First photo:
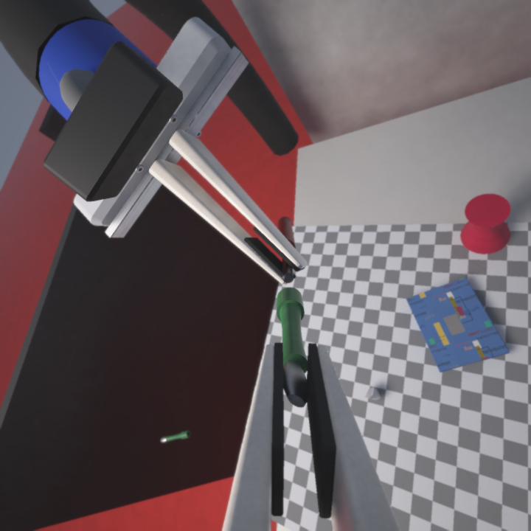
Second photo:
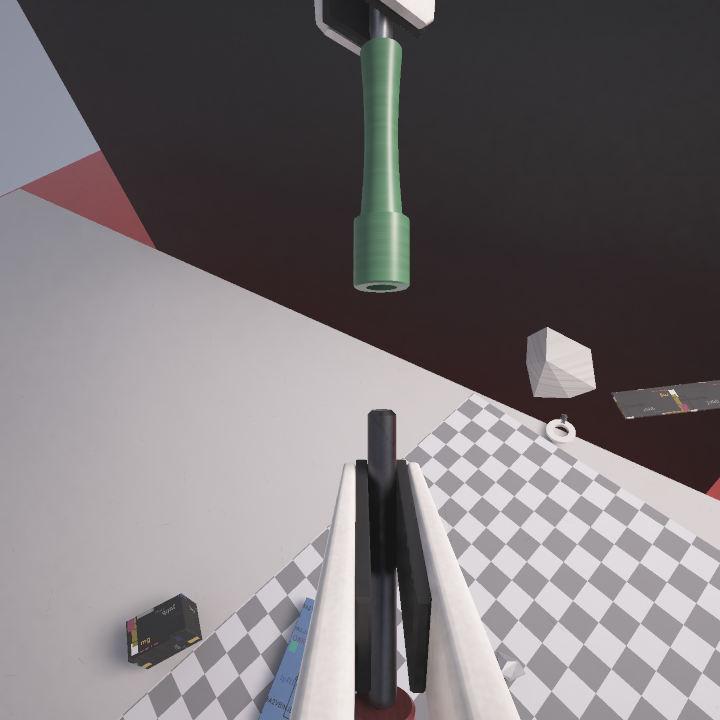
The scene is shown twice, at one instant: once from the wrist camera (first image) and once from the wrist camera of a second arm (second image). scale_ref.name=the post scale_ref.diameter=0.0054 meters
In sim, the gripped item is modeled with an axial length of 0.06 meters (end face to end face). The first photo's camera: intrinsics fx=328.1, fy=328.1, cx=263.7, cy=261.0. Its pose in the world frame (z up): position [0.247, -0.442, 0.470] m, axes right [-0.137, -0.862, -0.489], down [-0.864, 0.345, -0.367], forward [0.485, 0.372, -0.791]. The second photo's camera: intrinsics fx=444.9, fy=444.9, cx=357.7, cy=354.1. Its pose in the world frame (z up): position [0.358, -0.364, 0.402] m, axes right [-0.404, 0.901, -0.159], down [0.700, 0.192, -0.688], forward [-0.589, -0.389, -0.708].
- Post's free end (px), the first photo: [288, 278]
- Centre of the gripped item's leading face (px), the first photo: [289, 298]
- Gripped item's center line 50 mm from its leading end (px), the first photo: [294, 375]
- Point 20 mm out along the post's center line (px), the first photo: [289, 295]
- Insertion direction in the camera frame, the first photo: [0.05, -0.31, 0.95]
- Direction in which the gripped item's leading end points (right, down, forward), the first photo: [0.05, -0.31, 0.95]
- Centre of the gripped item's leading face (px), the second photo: [381, 287]
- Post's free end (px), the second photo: [381, 409]
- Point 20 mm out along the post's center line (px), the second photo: [381, 303]
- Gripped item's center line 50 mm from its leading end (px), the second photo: [381, 31]
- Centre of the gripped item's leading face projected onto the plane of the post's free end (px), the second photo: [381, 409]
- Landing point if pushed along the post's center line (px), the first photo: [288, 278]
